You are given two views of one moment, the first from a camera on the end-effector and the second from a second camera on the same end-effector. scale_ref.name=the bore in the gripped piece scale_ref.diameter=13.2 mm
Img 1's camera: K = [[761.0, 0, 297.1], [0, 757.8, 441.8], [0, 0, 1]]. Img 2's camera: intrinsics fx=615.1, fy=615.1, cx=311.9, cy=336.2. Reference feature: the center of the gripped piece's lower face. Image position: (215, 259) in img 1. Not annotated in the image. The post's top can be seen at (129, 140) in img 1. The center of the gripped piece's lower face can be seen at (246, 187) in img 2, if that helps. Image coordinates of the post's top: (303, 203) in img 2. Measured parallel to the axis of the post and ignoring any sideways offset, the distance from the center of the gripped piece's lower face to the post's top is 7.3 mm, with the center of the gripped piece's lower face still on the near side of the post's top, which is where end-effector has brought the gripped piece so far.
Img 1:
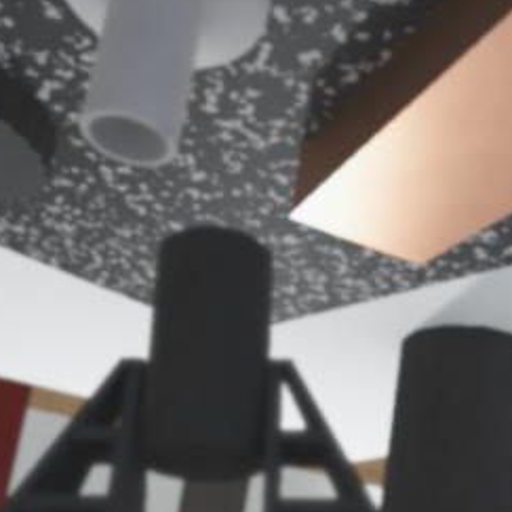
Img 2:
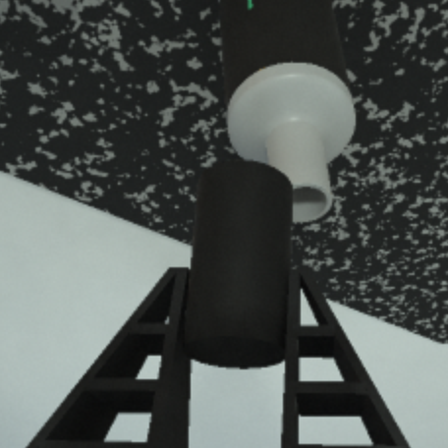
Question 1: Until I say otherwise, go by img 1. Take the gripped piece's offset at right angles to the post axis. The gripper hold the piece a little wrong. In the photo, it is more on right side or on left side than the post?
Right side
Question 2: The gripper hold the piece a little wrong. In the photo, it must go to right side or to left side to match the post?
Left side
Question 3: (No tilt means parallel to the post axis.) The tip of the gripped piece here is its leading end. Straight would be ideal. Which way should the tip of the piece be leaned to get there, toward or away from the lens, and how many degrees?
Toward the lens, 10°
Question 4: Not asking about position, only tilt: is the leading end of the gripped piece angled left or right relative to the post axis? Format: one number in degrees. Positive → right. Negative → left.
-5
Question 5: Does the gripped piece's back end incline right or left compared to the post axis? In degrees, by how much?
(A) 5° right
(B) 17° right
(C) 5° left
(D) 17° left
A
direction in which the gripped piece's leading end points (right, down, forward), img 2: [0.02, -0.94, 0.34]
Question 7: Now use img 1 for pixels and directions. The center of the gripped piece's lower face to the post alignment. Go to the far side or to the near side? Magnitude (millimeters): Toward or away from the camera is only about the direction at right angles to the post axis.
near side, 11 mm
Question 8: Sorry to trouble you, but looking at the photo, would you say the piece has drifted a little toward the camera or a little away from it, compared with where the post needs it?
away
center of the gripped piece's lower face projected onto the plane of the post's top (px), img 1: (224, 209)
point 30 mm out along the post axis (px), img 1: (77, 379)
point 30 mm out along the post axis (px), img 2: (322, 339)
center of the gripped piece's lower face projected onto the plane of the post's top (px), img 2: (243, 154)
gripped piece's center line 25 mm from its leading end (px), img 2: (237, 327)
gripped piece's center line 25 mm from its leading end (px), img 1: (205, 431)
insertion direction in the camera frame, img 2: [-0.12, -0.87, 0.47]
